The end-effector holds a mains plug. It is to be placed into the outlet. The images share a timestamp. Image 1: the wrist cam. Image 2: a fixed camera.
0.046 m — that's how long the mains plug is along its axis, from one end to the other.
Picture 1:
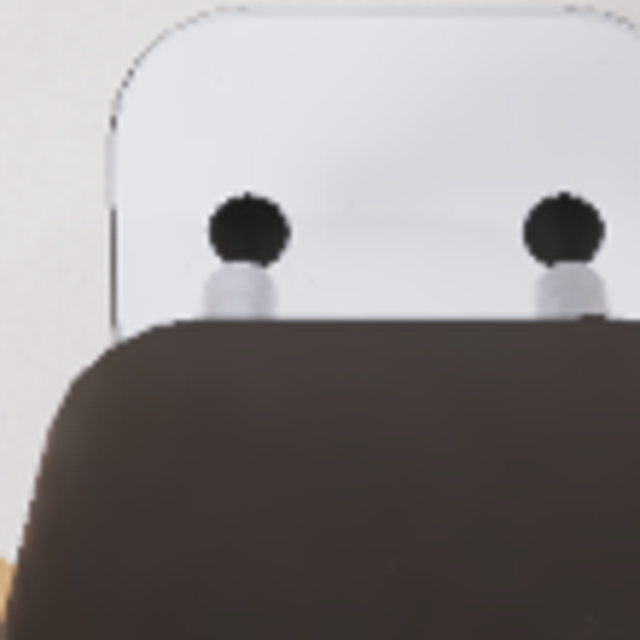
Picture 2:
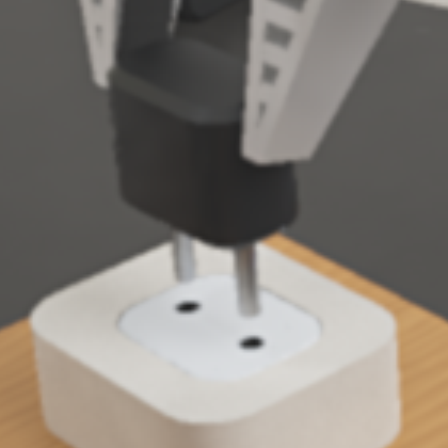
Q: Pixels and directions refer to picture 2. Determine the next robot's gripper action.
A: It's lined up and straight, so slide it straight in.
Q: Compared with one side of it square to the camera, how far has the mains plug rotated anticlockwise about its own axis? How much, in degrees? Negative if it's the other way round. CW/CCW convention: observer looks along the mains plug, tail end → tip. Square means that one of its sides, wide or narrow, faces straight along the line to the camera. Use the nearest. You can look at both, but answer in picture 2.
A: 35
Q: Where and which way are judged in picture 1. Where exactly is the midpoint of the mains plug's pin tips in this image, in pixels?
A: (405, 292)
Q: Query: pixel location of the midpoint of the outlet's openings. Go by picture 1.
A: (406, 232)
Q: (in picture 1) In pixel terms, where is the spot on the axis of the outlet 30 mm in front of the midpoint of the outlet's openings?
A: (406, 569)
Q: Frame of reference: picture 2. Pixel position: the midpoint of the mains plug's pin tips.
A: (217, 296)
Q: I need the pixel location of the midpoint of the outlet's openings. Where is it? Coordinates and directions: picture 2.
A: (219, 325)
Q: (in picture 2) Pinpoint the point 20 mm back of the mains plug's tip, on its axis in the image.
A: (208, 200)
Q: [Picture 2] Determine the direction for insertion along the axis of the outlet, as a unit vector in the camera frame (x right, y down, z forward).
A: [0.01, 0.90, 0.44]
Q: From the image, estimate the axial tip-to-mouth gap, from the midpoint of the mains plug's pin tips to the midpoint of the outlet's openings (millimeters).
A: 6.1
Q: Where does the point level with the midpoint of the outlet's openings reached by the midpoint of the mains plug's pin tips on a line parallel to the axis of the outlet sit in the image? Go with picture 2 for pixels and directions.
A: (220, 324)
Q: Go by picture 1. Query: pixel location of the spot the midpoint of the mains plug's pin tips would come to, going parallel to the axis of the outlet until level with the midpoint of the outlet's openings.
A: (405, 235)
